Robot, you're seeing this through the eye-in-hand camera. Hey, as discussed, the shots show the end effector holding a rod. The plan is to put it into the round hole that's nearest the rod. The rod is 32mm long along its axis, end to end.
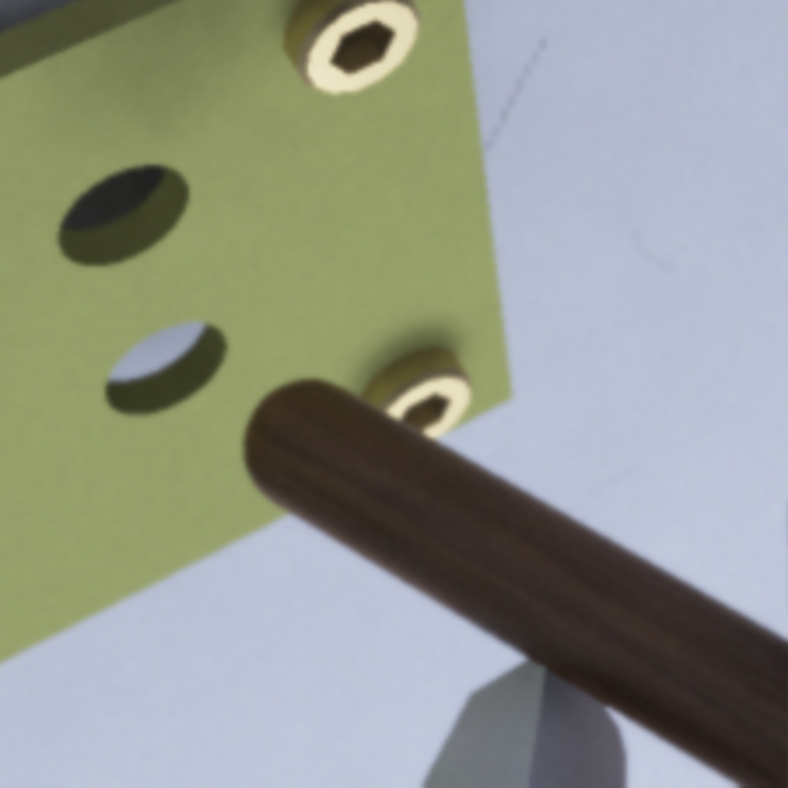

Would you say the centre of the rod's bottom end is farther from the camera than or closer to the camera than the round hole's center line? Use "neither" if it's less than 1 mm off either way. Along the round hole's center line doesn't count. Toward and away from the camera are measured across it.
Farther

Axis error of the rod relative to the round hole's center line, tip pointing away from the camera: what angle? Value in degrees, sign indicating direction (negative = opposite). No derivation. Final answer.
+7

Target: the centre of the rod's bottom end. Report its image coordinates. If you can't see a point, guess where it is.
[263, 418]

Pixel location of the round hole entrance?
[124, 216]

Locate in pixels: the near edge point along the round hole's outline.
[103, 179]

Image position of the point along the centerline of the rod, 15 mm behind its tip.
[539, 580]

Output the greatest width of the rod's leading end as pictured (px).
61

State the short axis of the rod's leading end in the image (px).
34

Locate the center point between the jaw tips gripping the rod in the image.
[707, 614]

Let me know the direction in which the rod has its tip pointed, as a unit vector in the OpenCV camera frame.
[-0.79, -0.28, 0.55]

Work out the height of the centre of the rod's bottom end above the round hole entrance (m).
0.0101

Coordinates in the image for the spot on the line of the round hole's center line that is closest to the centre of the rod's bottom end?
[221, 392]

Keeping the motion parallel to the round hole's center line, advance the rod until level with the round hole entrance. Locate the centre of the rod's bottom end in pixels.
[166, 244]
